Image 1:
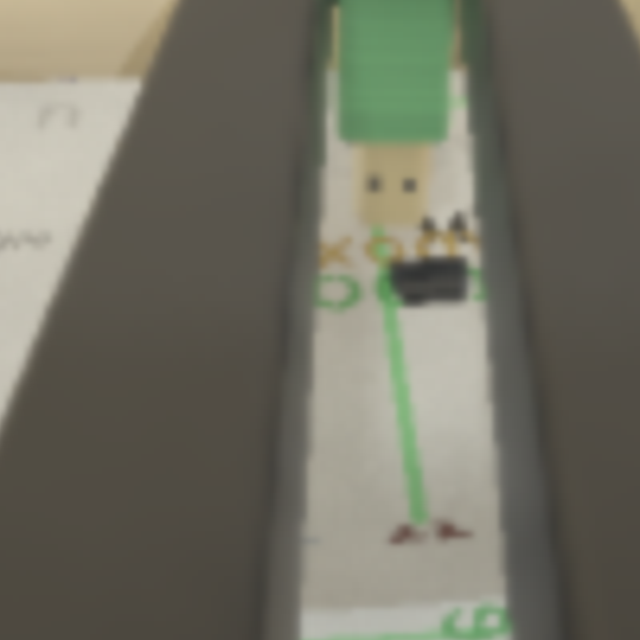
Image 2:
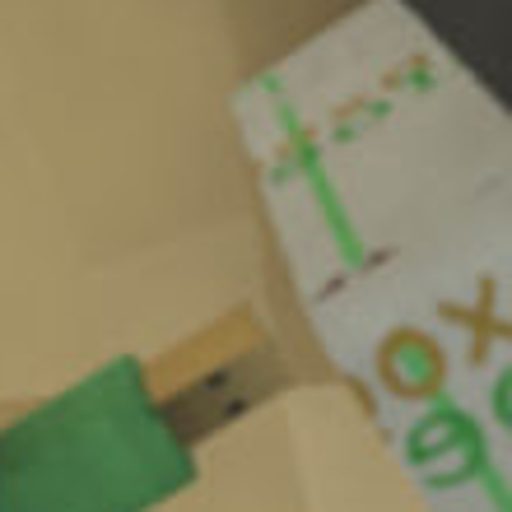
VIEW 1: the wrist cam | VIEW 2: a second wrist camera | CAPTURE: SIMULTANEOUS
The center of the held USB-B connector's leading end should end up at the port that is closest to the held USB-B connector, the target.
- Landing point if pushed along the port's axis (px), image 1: [390, 261]
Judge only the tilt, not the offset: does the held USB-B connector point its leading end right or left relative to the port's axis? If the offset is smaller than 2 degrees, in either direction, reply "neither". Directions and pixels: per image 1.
neither
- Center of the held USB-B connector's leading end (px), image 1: [390, 207]
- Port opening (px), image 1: [430, 280]
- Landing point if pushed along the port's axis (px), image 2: [341, 304]
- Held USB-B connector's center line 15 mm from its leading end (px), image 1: [392, 87]
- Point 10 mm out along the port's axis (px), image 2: [230, 341]
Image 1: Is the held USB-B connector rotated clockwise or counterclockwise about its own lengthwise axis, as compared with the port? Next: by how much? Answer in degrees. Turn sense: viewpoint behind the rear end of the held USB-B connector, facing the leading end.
Hard to tell from this view: probably between 16.0 degrees clockwise and 14.0 degrees counterclockwise. I'd look again from closer, or from another side.
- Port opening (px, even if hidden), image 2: [324, 282]
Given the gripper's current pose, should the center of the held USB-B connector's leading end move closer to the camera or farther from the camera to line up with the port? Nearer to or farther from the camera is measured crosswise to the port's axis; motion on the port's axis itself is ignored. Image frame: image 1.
Closer
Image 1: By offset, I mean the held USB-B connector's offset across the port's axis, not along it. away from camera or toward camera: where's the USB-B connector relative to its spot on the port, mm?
away from camera, 3.2 mm
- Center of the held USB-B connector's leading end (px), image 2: [273, 346]
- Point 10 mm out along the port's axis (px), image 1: [432, 205]
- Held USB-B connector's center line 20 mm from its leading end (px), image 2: [94, 456]
